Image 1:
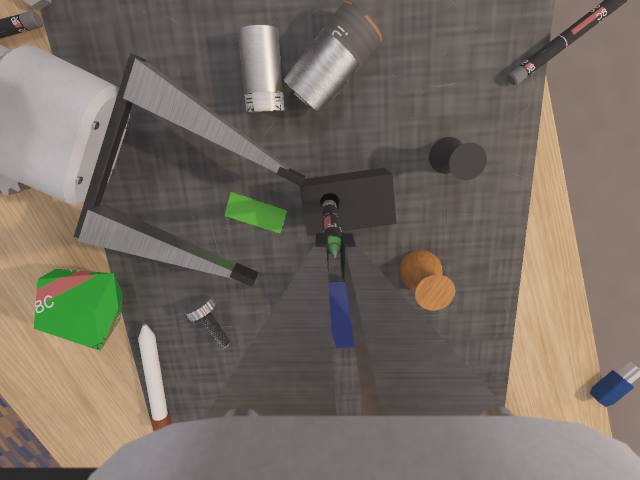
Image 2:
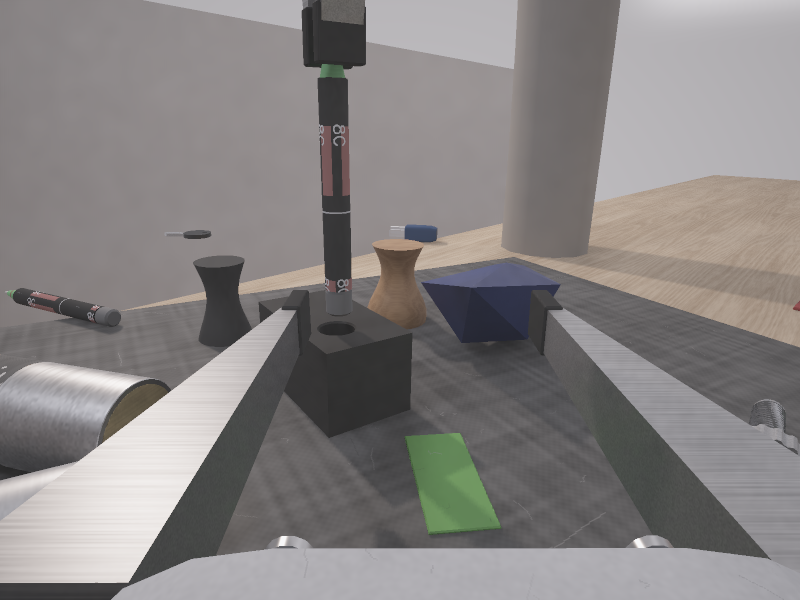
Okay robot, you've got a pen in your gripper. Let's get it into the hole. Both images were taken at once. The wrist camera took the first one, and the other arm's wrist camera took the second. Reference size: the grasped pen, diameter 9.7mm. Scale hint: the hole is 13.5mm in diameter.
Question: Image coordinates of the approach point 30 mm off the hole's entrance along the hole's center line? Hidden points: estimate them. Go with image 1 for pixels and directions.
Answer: (330, 213)
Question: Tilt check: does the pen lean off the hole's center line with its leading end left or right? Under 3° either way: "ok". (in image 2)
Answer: ok
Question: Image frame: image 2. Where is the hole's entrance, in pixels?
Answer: (336, 328)
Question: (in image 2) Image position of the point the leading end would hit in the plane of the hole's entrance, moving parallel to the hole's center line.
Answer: (339, 328)
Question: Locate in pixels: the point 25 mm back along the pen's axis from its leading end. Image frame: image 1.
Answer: (330, 215)
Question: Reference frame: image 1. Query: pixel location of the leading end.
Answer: (329, 206)
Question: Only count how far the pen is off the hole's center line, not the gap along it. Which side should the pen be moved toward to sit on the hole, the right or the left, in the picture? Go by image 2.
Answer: left
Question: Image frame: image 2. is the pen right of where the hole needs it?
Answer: yes
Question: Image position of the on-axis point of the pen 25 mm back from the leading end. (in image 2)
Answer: (337, 247)
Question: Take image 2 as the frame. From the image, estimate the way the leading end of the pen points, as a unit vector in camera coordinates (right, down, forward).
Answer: [-0.01, 0.95, 0.32]
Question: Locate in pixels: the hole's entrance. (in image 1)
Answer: (329, 203)
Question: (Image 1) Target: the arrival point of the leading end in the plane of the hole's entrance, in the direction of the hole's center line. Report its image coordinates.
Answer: (328, 204)
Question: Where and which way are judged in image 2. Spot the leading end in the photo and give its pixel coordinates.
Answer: (339, 312)
